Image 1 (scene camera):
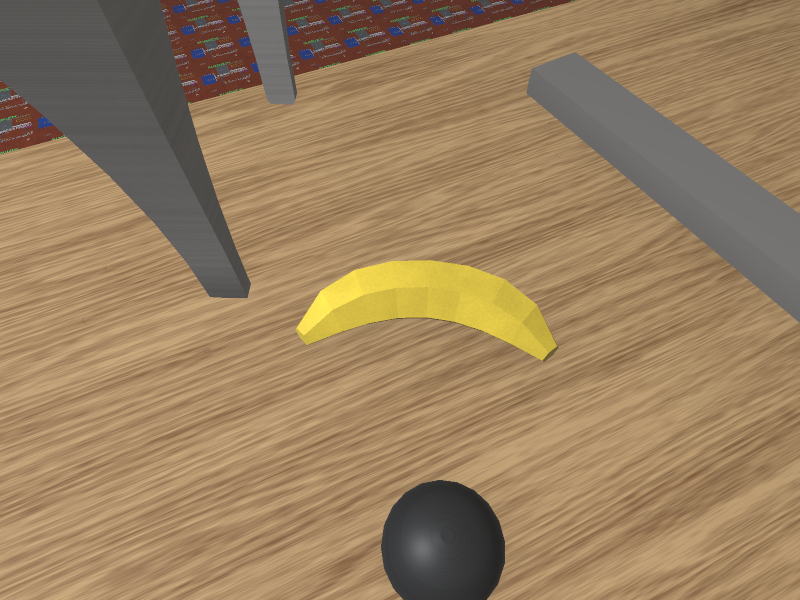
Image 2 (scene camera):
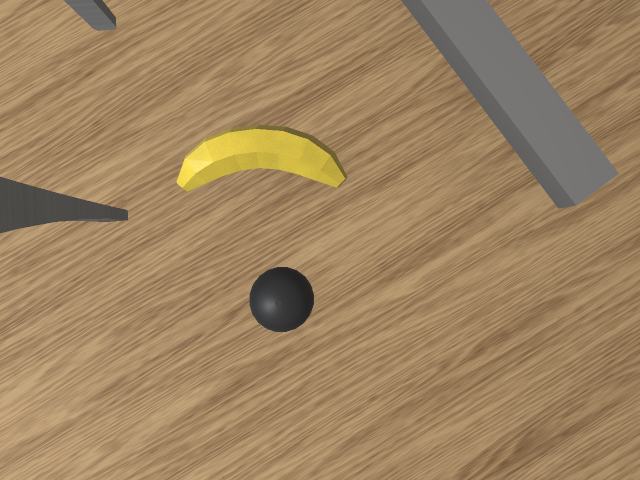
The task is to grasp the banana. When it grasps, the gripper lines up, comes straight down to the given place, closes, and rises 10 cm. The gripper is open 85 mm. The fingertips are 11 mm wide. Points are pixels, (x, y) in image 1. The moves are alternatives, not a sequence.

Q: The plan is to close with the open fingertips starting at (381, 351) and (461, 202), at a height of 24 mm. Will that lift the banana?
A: No

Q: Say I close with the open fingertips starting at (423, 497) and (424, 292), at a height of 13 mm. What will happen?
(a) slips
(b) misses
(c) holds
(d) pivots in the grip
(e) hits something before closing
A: e
